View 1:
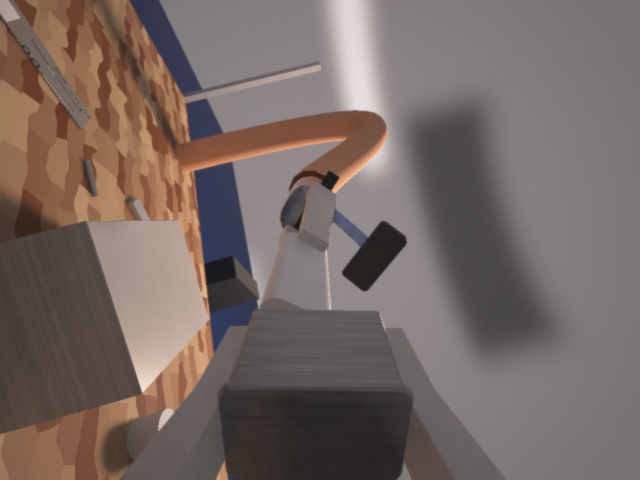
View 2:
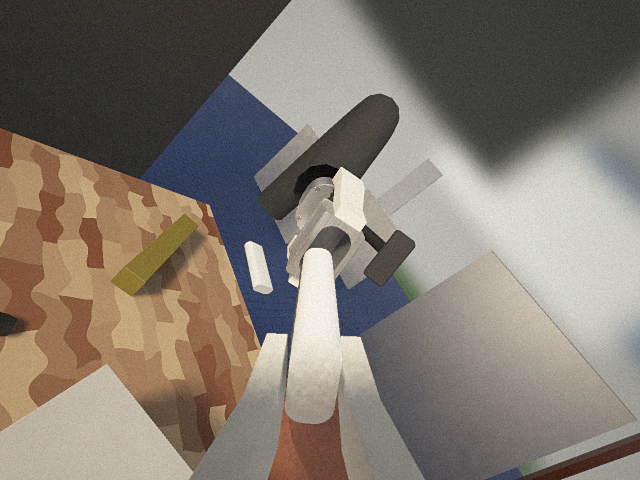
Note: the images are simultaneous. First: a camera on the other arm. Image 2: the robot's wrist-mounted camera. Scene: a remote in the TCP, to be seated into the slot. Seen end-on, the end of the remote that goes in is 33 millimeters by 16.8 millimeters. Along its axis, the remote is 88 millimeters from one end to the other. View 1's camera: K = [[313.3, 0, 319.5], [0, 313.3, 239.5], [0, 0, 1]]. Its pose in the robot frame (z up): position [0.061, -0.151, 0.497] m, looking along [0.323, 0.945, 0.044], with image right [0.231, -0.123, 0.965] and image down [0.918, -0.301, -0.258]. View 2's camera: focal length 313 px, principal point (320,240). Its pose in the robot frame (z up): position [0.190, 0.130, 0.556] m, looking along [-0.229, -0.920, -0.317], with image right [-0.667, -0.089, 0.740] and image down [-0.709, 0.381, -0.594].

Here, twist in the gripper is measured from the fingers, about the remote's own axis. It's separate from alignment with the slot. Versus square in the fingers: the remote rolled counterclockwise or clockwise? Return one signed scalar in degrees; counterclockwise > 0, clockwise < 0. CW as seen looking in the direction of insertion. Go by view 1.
-4
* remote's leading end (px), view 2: (315,274)
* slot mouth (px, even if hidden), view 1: (315,344)
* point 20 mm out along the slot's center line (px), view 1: (316,315)
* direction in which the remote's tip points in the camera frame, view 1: [0.01, 0.33, -0.94]
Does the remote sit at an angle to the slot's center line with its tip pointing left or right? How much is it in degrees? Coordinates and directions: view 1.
0°
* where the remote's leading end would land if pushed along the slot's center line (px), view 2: (316,265)
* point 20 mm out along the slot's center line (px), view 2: (325,266)
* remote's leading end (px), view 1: (294,323)
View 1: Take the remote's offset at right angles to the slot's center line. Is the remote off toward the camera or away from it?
away
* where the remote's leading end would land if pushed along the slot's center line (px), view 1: (292,345)
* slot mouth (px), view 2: (324,254)
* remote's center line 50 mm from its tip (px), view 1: (300,273)
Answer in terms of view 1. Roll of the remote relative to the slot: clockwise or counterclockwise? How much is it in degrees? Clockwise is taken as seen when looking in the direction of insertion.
counterclockwise, 27°
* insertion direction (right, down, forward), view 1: [0.01, 0.33, -0.94]
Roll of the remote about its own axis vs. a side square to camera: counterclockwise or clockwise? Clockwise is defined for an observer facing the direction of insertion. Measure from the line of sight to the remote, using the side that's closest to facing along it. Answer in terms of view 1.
counterclockwise
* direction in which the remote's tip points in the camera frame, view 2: [0.00, -0.31, 0.95]
